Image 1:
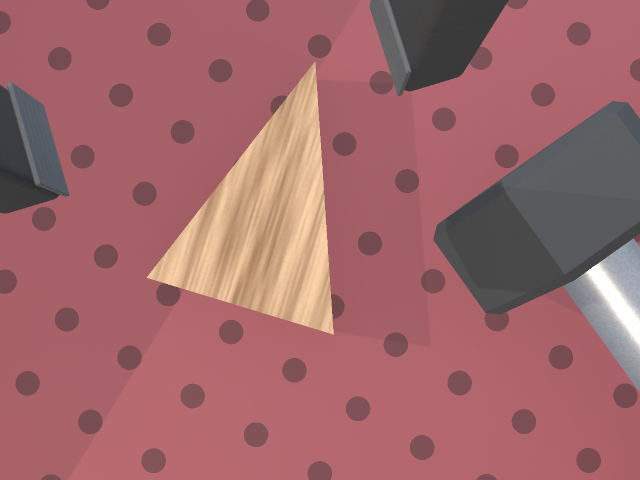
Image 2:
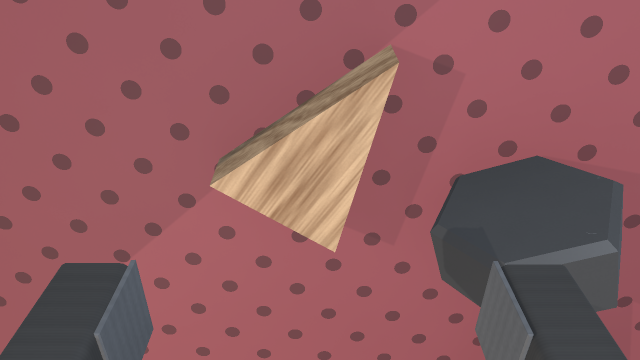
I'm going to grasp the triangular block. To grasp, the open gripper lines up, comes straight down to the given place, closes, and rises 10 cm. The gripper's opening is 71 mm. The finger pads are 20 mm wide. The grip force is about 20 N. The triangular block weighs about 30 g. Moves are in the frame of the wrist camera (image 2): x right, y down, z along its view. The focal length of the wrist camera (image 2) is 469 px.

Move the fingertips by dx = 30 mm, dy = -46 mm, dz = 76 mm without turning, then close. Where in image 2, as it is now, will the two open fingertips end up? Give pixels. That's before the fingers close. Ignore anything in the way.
(301, 121) and (491, 122)

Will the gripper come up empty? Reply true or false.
true

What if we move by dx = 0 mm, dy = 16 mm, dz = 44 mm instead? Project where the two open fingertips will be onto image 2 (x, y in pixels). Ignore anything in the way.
(199, 310) and (432, 311)
